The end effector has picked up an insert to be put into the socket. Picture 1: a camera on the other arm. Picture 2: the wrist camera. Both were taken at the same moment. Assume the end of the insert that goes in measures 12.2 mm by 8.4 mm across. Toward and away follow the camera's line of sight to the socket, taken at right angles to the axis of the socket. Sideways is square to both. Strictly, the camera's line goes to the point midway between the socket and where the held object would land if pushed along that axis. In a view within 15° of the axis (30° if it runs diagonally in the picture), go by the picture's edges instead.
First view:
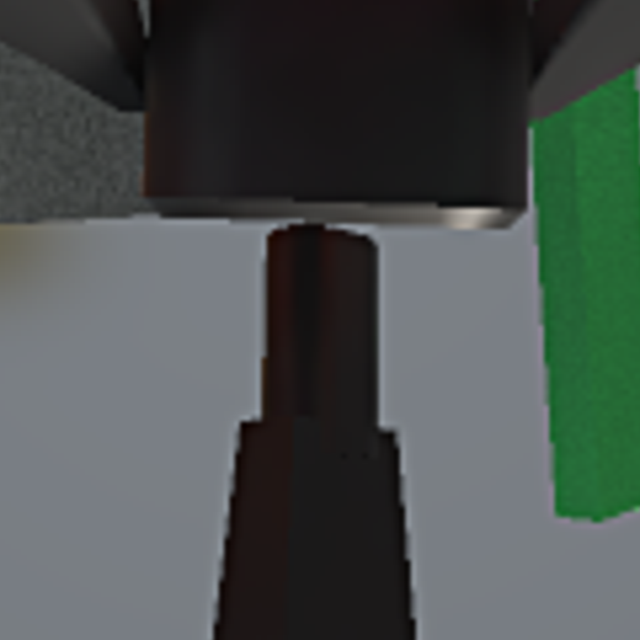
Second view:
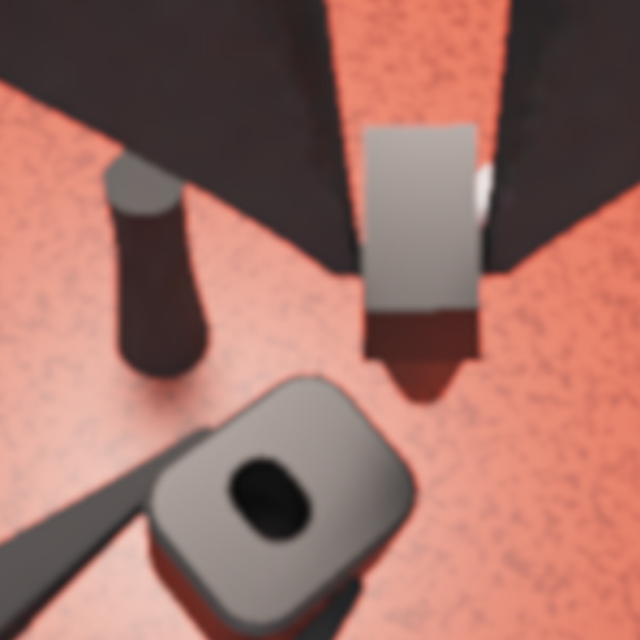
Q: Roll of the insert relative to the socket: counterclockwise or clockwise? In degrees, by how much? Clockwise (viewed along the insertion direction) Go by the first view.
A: Clockwise, 41°
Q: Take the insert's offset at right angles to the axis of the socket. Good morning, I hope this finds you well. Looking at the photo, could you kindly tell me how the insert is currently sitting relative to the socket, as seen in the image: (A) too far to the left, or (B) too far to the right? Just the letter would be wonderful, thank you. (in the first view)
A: A
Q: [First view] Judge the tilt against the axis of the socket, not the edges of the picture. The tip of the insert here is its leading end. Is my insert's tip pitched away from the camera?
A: Yes.
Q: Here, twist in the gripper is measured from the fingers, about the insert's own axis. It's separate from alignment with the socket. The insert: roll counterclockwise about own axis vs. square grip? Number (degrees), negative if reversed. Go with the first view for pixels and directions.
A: 0
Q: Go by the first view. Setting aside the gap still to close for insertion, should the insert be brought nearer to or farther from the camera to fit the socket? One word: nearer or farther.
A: nearer
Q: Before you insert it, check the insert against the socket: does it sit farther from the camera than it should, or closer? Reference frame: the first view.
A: Farther
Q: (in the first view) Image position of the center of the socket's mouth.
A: (335, 223)
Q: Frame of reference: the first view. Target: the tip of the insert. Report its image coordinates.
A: (322, 238)
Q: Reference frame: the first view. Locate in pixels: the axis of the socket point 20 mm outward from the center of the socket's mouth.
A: (327, 480)
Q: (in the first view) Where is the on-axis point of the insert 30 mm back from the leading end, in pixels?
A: (317, 552)
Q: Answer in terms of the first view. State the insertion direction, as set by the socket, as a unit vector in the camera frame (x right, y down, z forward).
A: [0.04, -1.00, 0.07]
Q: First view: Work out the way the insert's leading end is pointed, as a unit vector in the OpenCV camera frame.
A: [0.02, -0.94, 0.33]
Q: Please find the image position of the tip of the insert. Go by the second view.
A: (422, 366)
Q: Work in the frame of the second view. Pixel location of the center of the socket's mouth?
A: (270, 498)
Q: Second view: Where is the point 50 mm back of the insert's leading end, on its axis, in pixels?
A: (421, 263)
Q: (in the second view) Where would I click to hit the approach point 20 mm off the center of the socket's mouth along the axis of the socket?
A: (282, 453)
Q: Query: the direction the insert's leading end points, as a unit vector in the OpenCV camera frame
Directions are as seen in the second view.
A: [0.01, 0.28, 0.96]
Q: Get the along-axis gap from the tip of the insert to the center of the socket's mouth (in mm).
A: 2 mm
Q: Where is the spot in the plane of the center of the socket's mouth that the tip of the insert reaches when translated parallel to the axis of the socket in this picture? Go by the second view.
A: (420, 370)
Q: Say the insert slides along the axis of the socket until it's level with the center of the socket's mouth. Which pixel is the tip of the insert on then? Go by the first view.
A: (322, 223)
